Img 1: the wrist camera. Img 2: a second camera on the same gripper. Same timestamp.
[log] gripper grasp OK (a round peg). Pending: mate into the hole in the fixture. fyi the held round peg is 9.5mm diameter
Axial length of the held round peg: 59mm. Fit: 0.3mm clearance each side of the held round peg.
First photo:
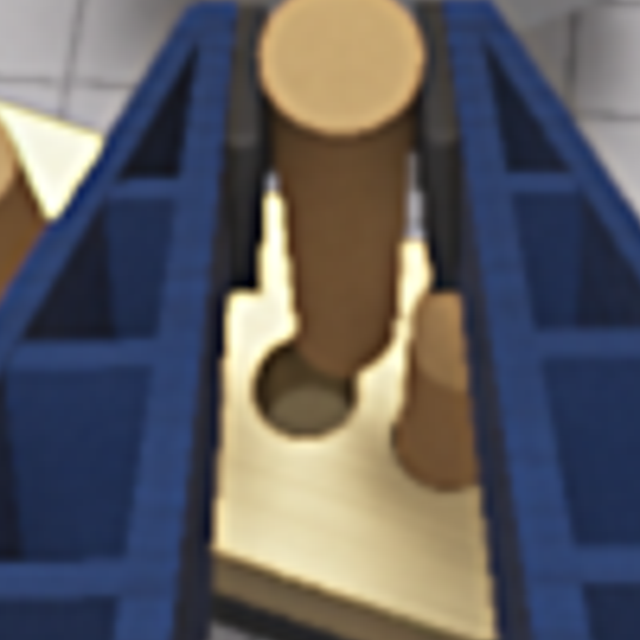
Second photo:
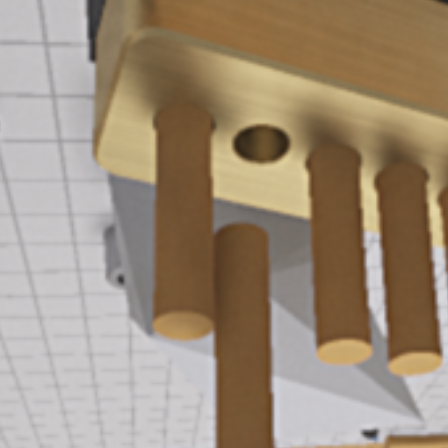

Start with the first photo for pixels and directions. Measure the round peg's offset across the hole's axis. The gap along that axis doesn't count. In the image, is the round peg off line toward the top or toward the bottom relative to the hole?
Toward the top
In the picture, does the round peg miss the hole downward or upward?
It misses upward in the picture.
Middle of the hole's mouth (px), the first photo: [305, 386]
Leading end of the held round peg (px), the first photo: [346, 322]
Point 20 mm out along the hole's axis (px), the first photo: [300, 330]
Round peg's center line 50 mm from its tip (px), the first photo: [342, 112]
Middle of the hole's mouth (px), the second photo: [261, 145]
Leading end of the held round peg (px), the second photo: [241, 239]
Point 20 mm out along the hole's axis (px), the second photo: [264, 245]
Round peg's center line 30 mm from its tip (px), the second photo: [244, 402]
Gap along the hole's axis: 18.0 mm
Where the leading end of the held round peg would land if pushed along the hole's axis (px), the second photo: [239, 150]
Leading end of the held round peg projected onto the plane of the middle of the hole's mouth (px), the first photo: [347, 373]
